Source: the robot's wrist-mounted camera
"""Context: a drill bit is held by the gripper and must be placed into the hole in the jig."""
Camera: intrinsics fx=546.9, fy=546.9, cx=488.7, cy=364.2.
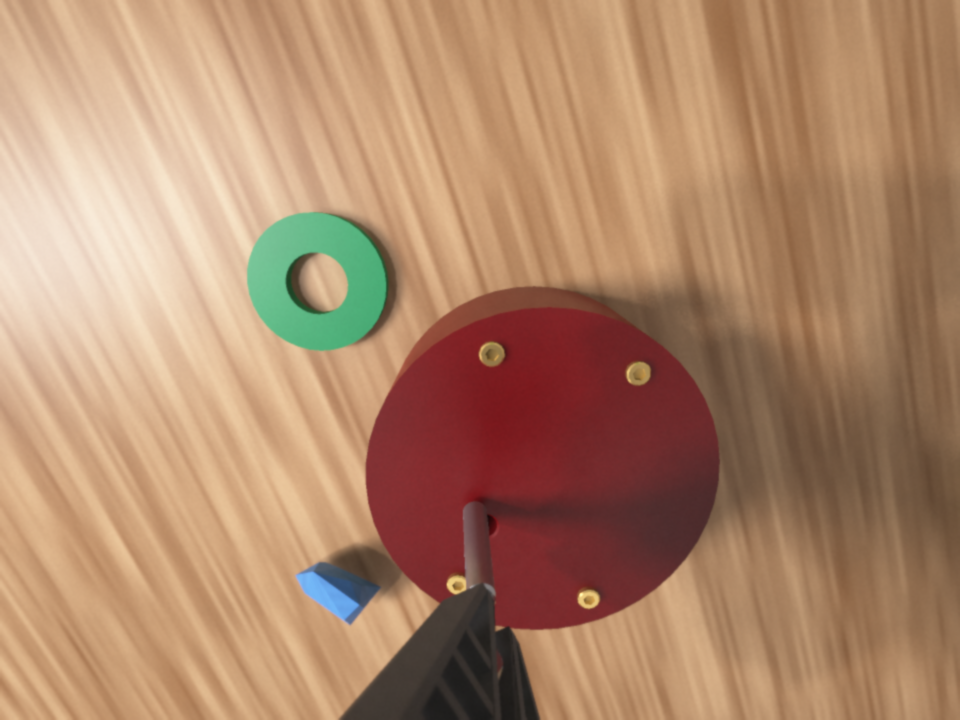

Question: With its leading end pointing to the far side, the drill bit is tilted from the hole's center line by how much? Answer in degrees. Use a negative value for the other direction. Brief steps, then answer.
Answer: Leading end at x=474, y=510
20 mm back along its center line: x=479, y=572
If it were straight, that would be at x=473, y=566
The difference has a component of 6.8 px to the far side
At about 4.58 px/mm, that's 6.8 / 4.58 = 1.5 mm
Its back end leans asin(1.5 / 20) = 4° that way, so its leading end points to the near side
So: -4
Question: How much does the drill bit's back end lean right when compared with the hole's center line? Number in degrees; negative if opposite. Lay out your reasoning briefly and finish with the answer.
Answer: Leading end at x=474, y=510
20 mm back along its center line: x=479, y=572
If it were straight, that would be at x=473, y=566
The difference has a component of 5.5 px right
At about 5.31 px/mm, that's 5.5 / 5.31 = 1.0 mm
Its back end leans asin(1.0 / 20) = 3° that way, so its leading end points left
So: 3
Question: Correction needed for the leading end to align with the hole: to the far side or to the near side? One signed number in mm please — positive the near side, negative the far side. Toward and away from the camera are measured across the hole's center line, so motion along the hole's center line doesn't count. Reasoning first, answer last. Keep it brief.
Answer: Leading end at x=474, y=510, hole at x=484, y=527
Gap along the axis ≈ 2.0 mm
Pushed straight in, it lands at x=474, y=505
Its miss has a component of 21.4 px to the near side
Scale that way ≈ 3.9 px/mm
Offset = 21.4 / 3.9 = 5.5 mm
So: -5.5
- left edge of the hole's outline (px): x=471, y=527
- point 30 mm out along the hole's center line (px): x=485, y=621
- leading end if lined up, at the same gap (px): x=484, y=531
